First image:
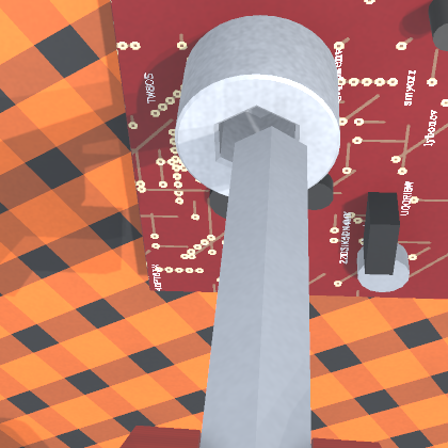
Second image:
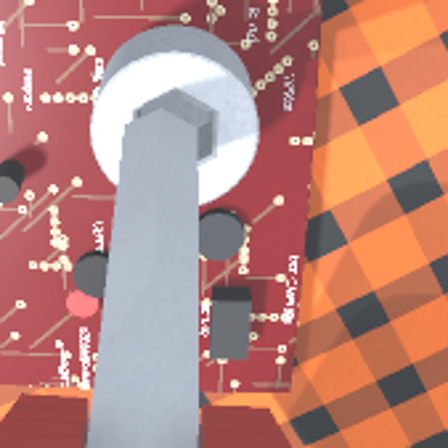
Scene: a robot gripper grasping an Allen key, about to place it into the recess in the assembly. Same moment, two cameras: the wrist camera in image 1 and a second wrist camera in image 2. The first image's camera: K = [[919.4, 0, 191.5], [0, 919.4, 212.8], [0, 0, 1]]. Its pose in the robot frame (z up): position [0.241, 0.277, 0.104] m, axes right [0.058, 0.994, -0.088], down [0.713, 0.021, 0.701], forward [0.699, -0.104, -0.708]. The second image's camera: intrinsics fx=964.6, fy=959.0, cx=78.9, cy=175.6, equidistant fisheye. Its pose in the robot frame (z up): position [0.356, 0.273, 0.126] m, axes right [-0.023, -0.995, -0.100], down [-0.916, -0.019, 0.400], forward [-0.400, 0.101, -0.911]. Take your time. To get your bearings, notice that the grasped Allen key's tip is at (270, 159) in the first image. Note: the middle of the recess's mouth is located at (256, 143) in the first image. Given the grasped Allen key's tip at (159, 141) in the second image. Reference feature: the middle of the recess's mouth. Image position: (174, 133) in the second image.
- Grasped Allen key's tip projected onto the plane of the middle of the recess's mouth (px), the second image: (160, 133)
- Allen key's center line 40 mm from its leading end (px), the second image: (145, 394)

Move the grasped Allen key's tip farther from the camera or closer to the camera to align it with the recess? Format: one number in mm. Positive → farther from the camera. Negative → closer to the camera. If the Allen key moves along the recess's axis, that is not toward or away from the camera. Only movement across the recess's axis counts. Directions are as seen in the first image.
0.0

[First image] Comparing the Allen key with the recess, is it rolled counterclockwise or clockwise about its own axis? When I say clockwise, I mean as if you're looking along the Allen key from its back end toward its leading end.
Clockwise

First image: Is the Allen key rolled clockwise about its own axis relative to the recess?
Yes

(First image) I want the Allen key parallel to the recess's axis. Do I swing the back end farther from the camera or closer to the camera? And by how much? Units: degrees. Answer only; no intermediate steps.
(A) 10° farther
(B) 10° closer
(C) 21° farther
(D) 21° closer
A
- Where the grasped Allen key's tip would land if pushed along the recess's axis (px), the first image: (270, 144)
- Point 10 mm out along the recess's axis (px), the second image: (173, 166)
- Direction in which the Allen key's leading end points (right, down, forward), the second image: [0.10, -0.56, 0.82]
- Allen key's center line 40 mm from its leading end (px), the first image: (257, 402)
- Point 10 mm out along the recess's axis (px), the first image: (253, 200)
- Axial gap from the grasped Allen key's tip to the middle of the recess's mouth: 2.8 mm

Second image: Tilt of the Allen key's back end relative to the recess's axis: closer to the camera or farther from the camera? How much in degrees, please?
Farther, 10°

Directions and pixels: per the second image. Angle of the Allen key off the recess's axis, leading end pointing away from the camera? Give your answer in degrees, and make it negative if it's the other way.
-10
